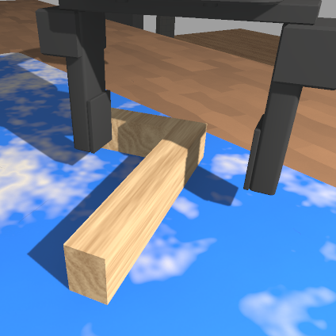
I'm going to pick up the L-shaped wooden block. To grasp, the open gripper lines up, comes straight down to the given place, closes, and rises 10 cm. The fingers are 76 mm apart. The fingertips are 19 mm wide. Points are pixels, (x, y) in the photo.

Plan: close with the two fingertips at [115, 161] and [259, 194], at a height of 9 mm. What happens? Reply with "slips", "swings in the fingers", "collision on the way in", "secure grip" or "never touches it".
secure grip
